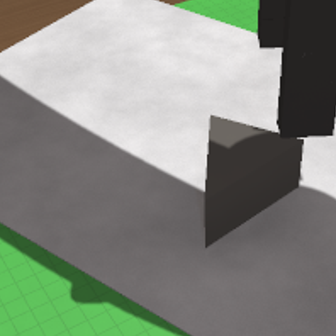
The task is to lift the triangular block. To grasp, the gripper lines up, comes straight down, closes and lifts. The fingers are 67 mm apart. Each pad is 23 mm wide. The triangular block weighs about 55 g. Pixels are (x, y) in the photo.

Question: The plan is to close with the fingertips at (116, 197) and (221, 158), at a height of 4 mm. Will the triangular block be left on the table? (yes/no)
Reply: yes
